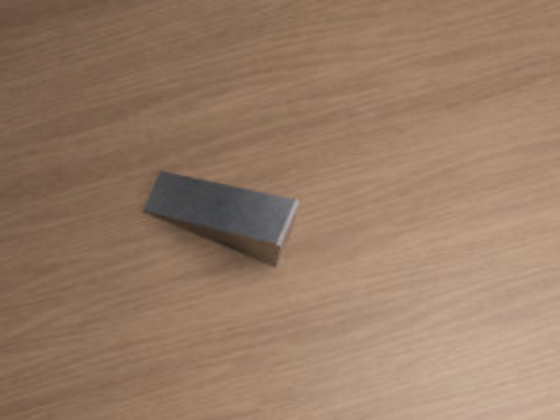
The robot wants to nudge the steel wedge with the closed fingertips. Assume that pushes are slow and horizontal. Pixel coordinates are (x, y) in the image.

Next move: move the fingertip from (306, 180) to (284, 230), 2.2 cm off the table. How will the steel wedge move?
It slides, and turns clockwise by about 15° (seen from above).
